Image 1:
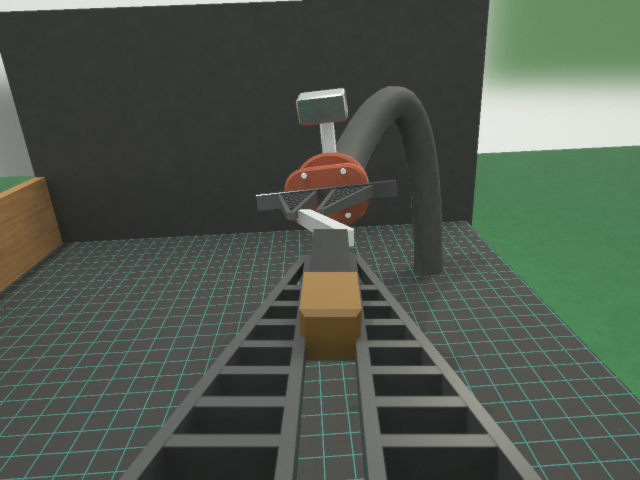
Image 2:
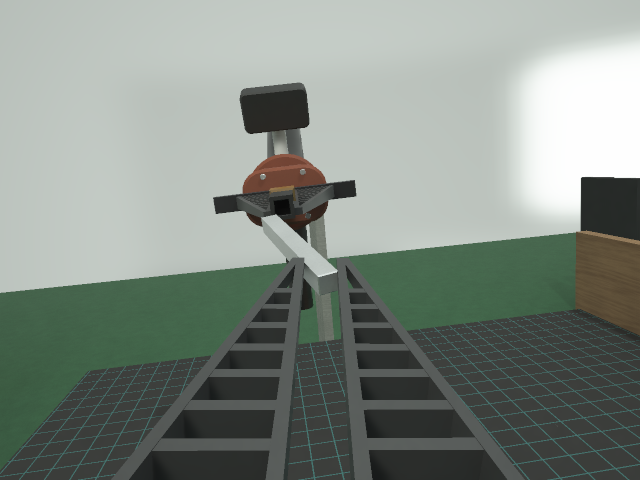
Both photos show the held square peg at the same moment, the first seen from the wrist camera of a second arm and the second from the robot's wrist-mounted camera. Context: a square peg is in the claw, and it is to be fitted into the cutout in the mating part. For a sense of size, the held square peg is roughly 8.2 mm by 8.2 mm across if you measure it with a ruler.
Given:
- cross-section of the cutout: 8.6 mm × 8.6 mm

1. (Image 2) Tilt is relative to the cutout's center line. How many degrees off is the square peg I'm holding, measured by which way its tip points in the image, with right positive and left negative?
-17.5°

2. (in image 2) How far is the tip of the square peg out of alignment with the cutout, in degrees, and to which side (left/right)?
17.5 degrees, left

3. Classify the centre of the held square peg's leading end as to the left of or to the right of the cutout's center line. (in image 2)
Left

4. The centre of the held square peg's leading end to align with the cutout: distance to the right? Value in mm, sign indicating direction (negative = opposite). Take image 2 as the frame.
6

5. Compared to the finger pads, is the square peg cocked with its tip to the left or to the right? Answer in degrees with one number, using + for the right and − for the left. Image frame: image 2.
-21.1

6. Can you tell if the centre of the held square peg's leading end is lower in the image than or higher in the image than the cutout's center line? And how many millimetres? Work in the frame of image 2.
6 mm lower

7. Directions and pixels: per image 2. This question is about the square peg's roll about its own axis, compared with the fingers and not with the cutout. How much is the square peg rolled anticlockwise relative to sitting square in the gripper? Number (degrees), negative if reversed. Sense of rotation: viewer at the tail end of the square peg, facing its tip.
6.9

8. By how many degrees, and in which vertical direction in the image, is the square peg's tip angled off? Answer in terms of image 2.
8.5° up

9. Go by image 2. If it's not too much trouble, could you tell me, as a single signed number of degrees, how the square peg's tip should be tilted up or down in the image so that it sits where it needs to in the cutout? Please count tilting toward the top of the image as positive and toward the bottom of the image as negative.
-8.5°
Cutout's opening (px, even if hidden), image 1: (330, 244)
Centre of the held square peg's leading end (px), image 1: (345, 238)
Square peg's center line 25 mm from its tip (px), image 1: (330, 230)
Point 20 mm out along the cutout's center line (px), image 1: (330, 228)
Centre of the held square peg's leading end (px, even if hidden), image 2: (269, 223)
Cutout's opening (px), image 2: (282, 207)
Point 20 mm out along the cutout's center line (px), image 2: (281, 211)
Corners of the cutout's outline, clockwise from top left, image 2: (273, 201), (288, 199), (290, 214), (275, 216)
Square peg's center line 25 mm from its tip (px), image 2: (283, 237)
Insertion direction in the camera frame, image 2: [-0.08, -0.17, 0.98]
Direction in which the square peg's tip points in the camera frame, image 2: [-0.38, -0.30, 0.88]
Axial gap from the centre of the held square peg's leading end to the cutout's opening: 21 mm
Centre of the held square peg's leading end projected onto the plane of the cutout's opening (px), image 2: (271, 218)
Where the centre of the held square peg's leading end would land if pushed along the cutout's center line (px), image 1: (347, 256)

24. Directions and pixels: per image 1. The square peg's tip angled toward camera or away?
toward

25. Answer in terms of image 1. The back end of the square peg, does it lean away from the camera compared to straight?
Yes

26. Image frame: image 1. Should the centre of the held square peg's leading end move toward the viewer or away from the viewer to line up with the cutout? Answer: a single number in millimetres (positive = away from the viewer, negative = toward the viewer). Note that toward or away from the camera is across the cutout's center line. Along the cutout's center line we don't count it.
-6
